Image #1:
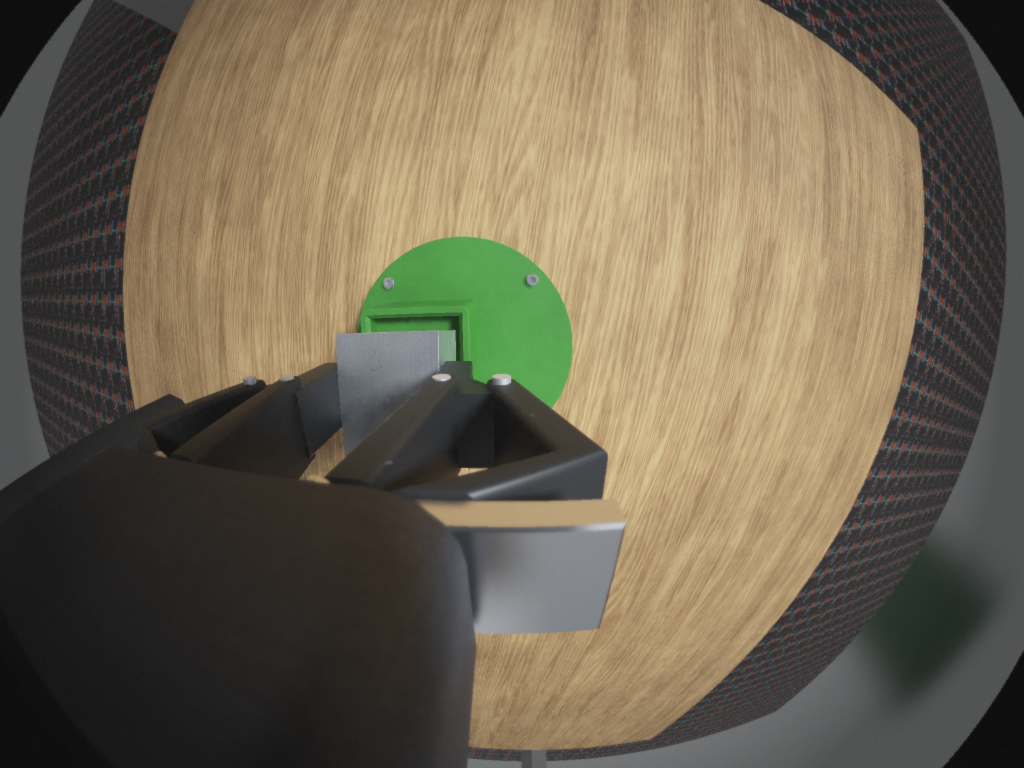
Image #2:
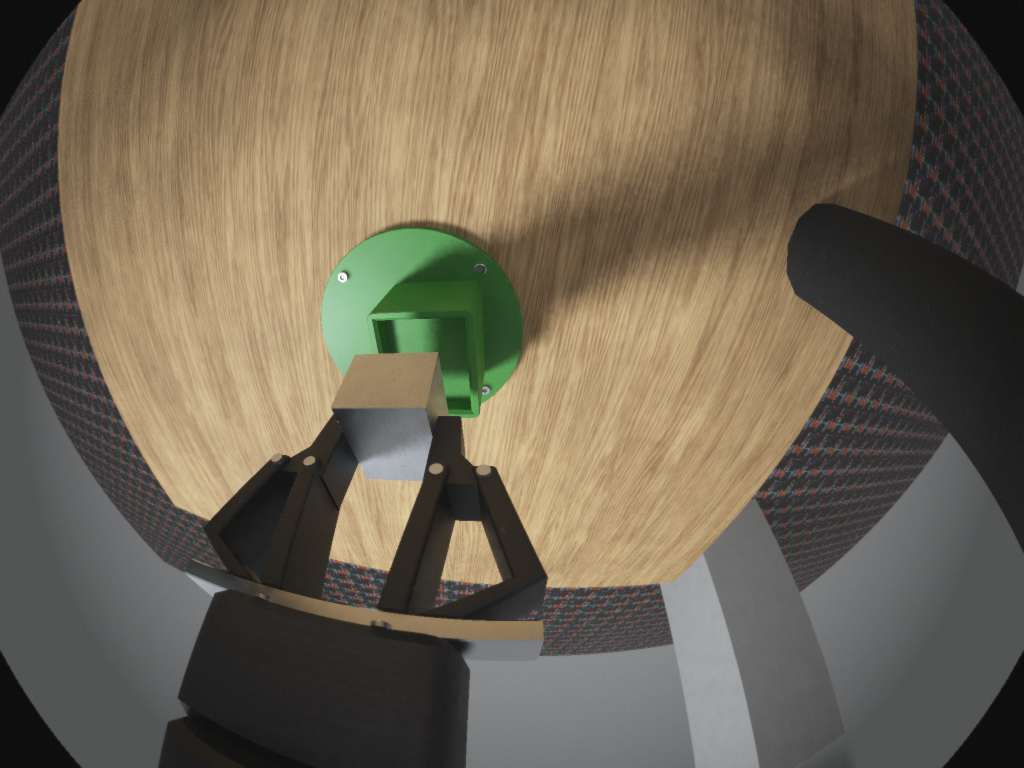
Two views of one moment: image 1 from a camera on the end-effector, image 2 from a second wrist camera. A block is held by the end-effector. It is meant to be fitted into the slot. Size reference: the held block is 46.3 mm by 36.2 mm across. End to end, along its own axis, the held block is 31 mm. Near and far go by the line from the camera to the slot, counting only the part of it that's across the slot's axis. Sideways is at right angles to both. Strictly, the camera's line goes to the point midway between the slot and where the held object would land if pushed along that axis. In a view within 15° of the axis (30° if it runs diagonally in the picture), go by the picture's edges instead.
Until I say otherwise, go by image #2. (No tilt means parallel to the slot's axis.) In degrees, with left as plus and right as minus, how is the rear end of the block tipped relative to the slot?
-5°
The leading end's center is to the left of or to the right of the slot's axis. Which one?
left
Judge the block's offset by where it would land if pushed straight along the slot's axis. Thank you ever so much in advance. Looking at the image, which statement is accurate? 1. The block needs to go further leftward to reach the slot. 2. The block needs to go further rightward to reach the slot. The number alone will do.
2
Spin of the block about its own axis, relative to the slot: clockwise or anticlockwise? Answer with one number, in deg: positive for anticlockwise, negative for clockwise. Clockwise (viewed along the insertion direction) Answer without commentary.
0
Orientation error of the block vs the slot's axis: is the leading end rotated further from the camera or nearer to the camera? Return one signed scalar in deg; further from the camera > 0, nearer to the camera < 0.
-7
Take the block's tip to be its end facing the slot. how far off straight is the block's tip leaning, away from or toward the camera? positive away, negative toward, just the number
-7°
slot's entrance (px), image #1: [415, 373]
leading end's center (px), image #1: [413, 388]
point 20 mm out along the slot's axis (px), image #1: [403, 386]
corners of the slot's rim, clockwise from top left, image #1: [368, 319], [458, 316], [462, 426], [379, 424]
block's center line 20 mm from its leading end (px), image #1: [397, 397]
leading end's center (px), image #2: [406, 393]
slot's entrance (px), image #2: [425, 369]
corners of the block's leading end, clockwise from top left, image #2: [355, 354], [438, 351], [451, 427], [381, 427]
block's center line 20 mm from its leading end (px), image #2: [397, 427]
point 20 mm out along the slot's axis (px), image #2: [416, 393]
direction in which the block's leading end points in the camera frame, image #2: [-0.02, -0.68, 0.74]
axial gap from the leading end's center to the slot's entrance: 20.9 mm
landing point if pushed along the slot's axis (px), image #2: [416, 369]
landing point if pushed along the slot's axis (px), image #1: [425, 374]
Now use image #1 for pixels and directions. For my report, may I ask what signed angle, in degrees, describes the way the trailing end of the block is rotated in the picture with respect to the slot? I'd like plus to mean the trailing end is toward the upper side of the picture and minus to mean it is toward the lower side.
+8°
